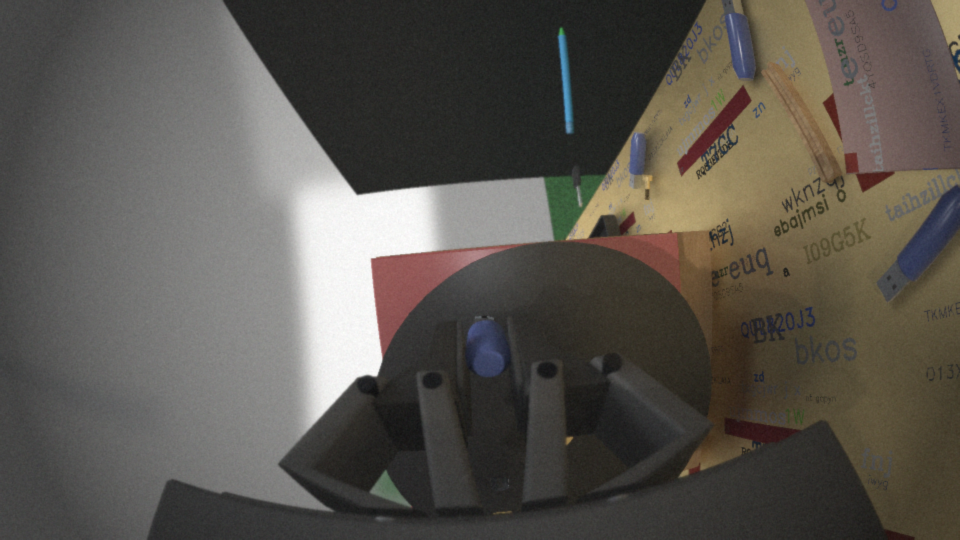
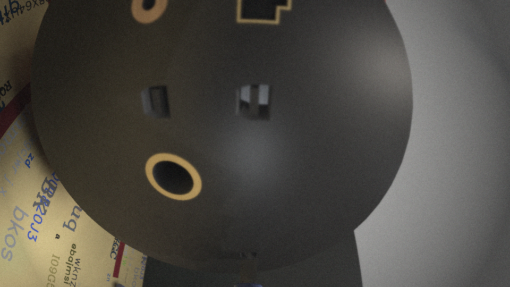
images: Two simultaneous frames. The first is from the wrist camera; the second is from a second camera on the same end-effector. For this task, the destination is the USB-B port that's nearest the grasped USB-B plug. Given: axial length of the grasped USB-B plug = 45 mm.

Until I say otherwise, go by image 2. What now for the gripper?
It's lined up and straight, so push it straight in.
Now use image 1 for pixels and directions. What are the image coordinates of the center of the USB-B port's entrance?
[485, 326]
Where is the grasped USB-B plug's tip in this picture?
[485, 328]
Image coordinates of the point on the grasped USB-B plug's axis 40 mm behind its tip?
[488, 359]
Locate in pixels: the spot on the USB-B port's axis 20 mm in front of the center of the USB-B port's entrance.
[486, 338]
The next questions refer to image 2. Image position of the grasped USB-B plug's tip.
[248, 262]
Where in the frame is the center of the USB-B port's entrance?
[248, 255]
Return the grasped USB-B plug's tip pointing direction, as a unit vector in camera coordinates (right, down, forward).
[-0.01, -0.51, 0.86]
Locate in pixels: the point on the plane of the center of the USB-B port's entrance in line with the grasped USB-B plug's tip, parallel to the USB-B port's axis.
[248, 255]
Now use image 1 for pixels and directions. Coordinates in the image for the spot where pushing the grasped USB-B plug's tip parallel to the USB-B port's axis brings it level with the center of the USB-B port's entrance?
[485, 326]
